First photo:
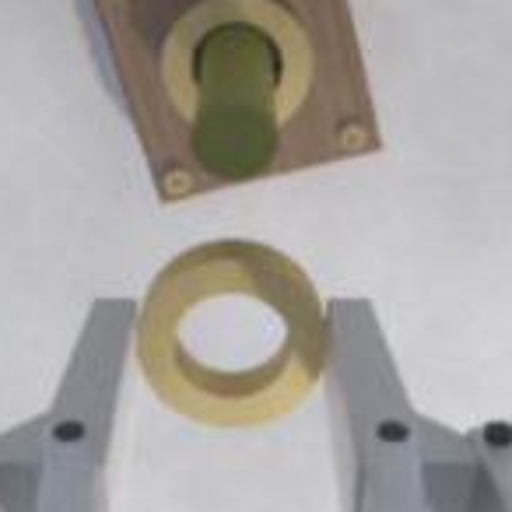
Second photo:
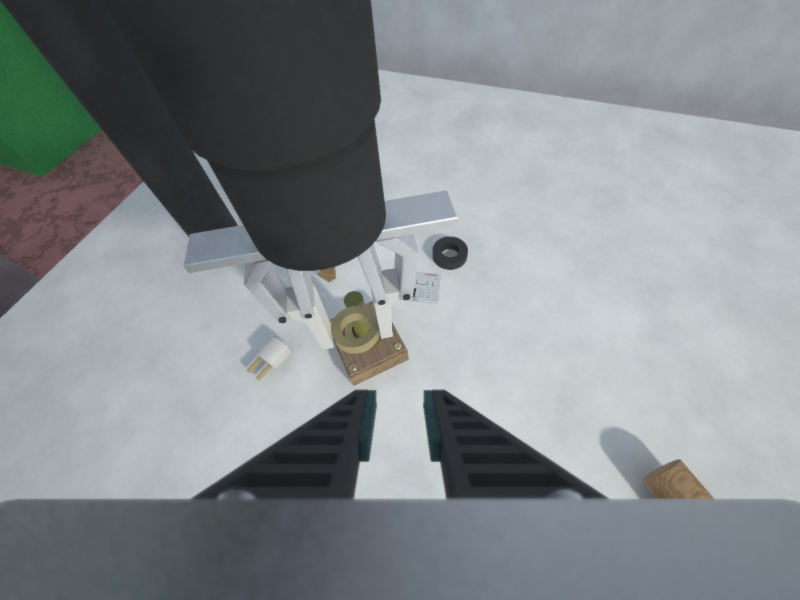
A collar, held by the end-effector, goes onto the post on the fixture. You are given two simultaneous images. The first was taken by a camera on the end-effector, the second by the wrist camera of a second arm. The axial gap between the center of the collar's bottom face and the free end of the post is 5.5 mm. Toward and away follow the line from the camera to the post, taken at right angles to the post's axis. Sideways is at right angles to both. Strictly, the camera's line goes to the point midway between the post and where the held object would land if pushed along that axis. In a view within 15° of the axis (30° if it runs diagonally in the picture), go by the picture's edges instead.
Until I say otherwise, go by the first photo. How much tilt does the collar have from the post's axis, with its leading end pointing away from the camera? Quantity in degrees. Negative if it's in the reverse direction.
3

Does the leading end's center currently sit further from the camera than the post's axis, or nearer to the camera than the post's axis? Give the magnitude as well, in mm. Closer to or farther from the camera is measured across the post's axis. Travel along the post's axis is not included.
further, 33.2 mm
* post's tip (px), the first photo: (233, 142)
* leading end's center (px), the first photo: (231, 322)
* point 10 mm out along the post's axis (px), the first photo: (233, 162)
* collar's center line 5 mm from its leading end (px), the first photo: (231, 334)
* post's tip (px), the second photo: (353, 298)
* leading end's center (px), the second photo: (356, 332)
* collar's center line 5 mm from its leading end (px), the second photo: (355, 329)
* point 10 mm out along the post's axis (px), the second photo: (351, 291)
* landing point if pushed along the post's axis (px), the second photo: (358, 336)
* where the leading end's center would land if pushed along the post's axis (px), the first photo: (232, 308)

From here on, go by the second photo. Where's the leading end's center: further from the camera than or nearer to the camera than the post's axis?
nearer
